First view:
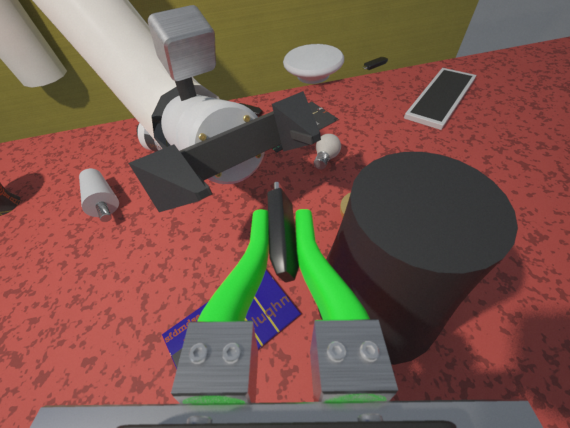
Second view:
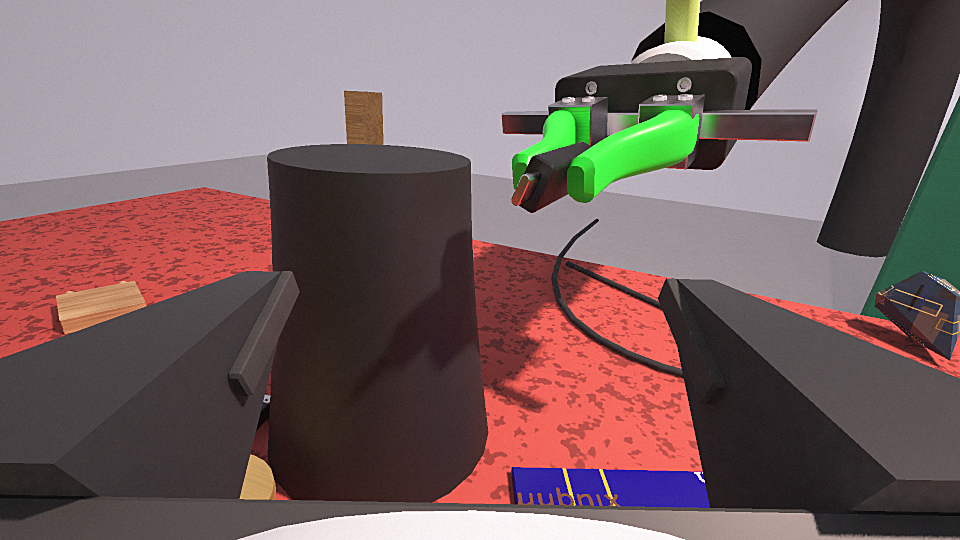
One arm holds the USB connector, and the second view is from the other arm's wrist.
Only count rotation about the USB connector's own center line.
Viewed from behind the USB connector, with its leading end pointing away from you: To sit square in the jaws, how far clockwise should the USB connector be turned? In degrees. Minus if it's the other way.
25.2

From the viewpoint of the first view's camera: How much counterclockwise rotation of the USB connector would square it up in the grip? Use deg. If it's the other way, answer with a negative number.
-25.2

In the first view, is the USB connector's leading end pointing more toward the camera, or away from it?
Away
